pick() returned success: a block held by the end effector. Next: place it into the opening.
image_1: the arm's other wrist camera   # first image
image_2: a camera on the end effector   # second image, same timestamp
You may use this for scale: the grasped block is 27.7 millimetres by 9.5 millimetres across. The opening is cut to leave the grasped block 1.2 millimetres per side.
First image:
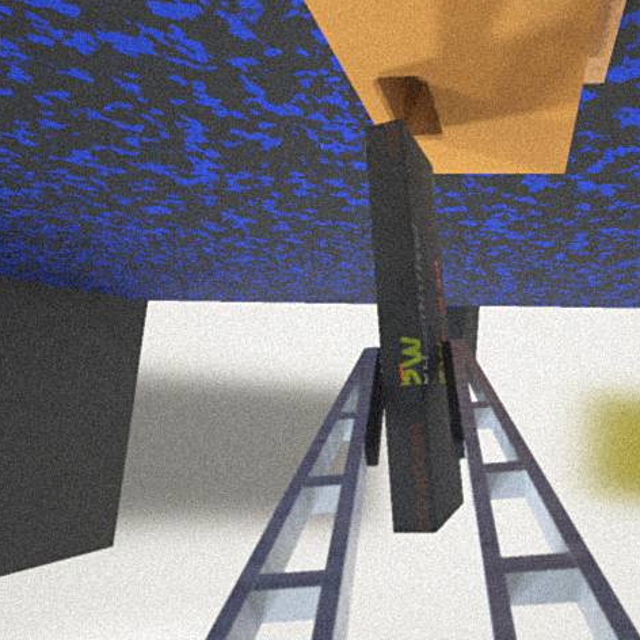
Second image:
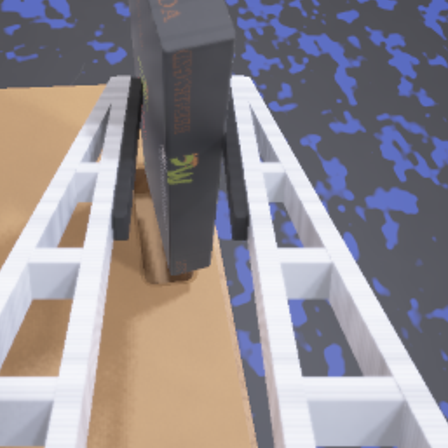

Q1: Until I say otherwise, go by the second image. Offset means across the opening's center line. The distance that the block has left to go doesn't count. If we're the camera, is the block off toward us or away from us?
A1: toward us
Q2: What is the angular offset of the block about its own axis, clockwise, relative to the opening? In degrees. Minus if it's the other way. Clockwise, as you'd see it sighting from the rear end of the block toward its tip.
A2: -5
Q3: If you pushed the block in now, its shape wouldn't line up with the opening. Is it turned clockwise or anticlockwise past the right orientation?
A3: It's turned anticlockwise past it.
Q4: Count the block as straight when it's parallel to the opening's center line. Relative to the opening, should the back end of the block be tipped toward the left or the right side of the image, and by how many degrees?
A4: Toward the right side, 8 degrees
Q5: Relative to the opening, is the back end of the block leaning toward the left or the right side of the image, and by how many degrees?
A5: Toward the left side, 8 degrees
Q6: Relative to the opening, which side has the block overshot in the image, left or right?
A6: Right
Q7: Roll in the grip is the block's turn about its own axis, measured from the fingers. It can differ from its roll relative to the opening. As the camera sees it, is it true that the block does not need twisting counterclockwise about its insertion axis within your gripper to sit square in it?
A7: Yes
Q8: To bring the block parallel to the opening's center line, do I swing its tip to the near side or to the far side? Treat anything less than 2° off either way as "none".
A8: near side
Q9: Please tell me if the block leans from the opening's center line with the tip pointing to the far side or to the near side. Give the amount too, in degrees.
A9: far side, 5°
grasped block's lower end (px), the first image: (401, 148)
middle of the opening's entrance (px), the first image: (412, 112)
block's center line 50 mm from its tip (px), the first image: (417, 345)
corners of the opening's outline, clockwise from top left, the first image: (374, 79), (424, 78), (443, 138), (403, 138)
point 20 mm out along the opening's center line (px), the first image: (405, 185)
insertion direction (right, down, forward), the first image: [0.08, -0.99, 0.11]
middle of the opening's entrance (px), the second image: (162, 220)
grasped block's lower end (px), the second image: (176, 213)
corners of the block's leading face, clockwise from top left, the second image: (143, 165), (181, 157), (211, 266), (170, 276)
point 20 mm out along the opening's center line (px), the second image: (175, 185)
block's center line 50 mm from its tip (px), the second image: (175, 108)
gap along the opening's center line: 12 mm
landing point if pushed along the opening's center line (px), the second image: (168, 232)
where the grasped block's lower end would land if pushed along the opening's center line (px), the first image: (405, 105)
